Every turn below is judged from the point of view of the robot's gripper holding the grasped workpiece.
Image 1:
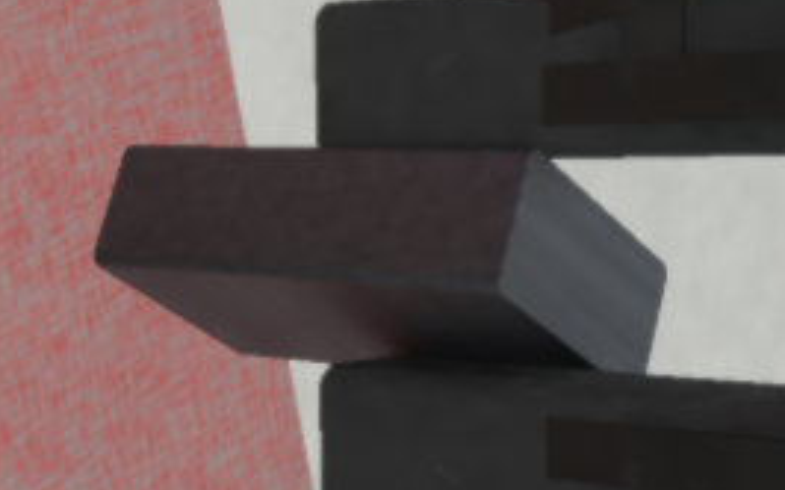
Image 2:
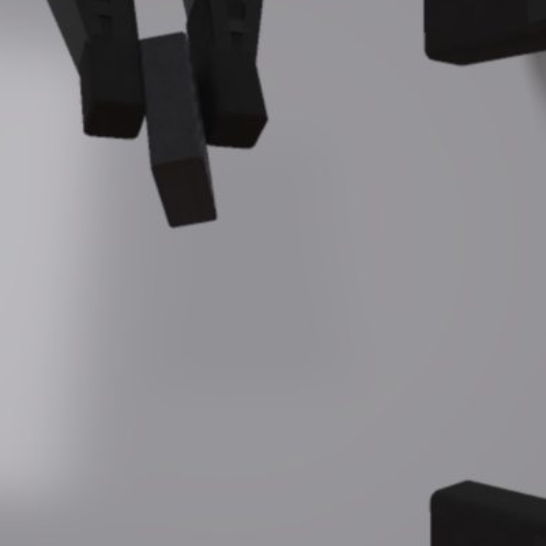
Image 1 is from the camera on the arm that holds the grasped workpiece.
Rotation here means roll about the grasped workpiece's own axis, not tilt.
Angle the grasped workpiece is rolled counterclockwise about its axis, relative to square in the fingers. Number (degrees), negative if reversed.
-24
